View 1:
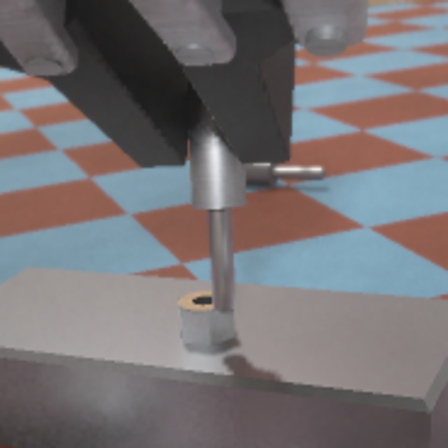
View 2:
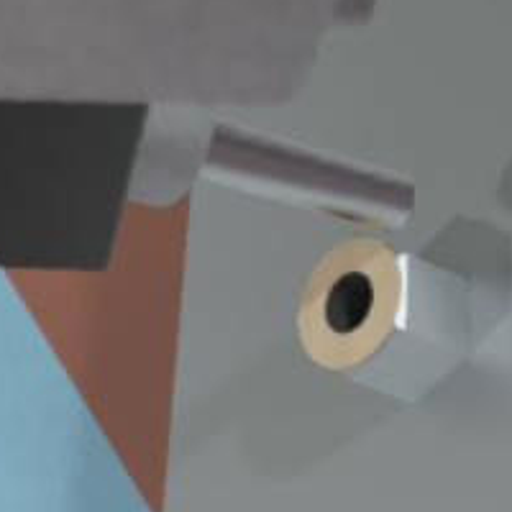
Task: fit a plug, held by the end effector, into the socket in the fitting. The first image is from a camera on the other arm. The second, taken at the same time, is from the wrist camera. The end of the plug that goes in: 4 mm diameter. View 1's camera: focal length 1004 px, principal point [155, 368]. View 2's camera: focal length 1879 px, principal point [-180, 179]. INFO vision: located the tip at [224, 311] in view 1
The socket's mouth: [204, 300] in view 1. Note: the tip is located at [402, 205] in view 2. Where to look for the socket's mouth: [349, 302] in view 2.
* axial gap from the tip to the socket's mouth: 0.0004 m
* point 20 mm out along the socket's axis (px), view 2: [123, 211]
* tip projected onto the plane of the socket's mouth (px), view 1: [224, 313]
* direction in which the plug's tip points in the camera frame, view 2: [0.91, 0.24, 0.33]
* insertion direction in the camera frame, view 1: [0.10, 0.90, 0.42]
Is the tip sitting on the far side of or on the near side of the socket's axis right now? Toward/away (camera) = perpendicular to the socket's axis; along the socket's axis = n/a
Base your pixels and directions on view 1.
near side
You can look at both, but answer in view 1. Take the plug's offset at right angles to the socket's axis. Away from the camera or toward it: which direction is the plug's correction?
Away from the camera.
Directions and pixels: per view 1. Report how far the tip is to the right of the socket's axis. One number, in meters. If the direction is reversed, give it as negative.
+0.0032
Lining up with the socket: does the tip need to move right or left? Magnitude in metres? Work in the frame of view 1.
left, 0.0032 m
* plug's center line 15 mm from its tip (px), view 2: [213, 150]
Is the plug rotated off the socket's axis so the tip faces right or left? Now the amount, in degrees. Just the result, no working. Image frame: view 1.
left, 2°
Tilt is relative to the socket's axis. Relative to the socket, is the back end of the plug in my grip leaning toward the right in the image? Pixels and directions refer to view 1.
Yes
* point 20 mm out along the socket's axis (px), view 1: [195, 189]
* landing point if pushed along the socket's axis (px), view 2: [406, 206]
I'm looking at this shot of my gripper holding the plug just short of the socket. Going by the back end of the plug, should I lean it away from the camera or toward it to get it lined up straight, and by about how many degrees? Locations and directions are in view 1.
Toward the camera, 9°
